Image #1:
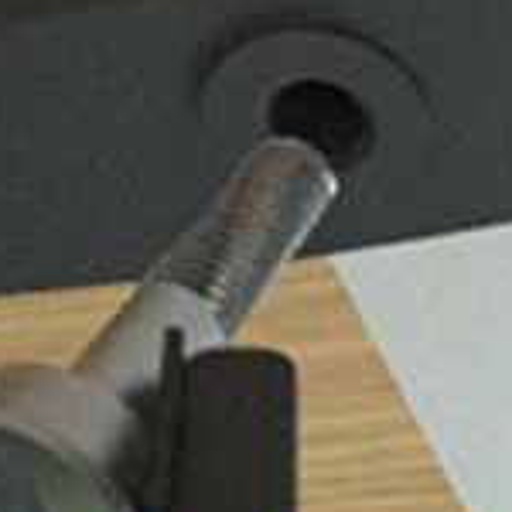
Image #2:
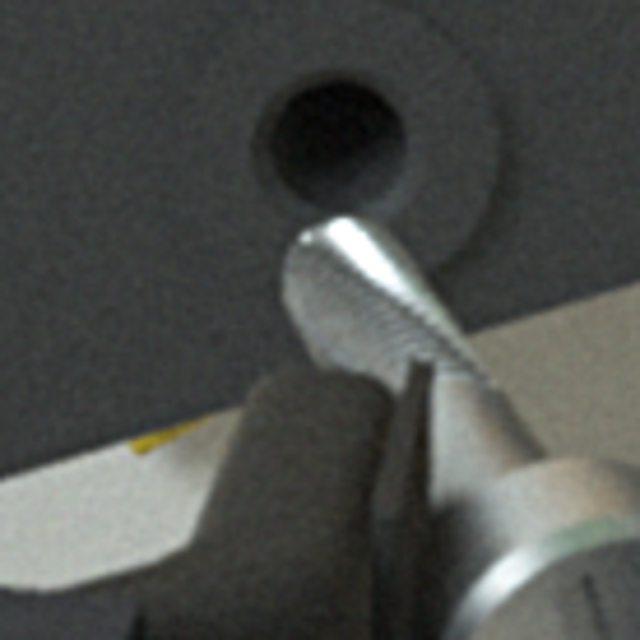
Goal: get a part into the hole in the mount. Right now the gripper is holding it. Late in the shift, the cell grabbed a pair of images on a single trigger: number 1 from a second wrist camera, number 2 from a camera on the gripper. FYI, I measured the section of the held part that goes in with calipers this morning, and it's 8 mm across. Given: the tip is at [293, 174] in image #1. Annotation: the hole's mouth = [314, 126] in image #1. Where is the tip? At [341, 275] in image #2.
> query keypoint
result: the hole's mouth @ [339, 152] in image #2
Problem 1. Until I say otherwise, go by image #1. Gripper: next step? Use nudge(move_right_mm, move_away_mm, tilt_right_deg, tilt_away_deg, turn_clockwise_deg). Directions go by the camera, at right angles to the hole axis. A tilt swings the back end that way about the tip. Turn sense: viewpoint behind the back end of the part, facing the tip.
nudge(0.8, 3.7, 16, 0, 0)
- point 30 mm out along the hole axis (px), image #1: [260, 356]
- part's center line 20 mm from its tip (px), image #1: [182, 314]
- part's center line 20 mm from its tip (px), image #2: [444, 434]
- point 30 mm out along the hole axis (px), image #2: [340, 343]
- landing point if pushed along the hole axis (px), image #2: [340, 206]
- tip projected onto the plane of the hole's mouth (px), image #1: [312, 93]

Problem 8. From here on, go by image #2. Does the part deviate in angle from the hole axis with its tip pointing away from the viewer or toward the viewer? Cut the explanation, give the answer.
toward
